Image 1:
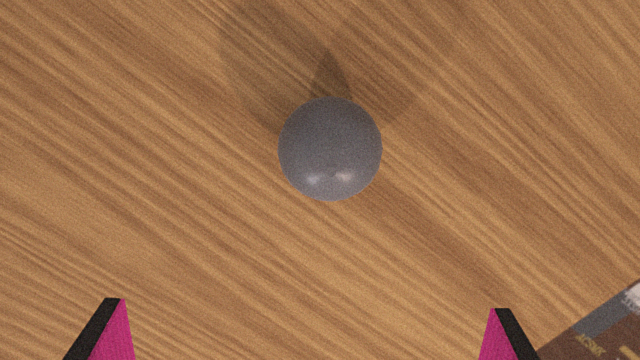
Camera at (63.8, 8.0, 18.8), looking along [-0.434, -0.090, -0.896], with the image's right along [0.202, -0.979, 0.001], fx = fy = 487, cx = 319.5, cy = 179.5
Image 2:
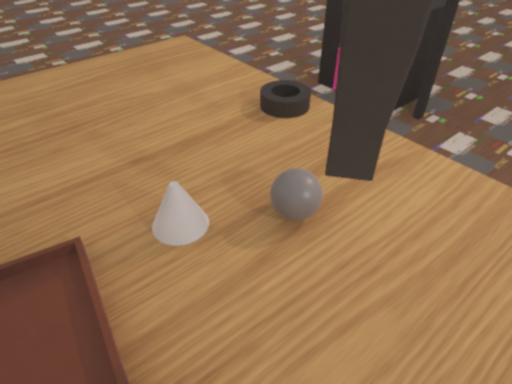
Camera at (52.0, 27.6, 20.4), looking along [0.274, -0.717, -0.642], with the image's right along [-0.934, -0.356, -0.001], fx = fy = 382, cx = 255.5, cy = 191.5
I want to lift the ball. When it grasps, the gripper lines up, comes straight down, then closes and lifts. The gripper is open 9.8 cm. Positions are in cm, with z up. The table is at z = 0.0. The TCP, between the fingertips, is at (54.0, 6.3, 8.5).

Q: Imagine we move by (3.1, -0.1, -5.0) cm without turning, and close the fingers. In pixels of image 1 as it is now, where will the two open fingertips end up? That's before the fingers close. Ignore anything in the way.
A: (187, 160) and (473, 168)

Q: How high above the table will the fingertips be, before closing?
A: 3.6 cm

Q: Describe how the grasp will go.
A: It slips out of the fingers as they lift.

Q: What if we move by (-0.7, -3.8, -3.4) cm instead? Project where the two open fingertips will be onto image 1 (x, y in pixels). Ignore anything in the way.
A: (272, 292) and (547, 299)

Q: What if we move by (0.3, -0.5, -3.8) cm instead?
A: (183, 246) and (465, 254)
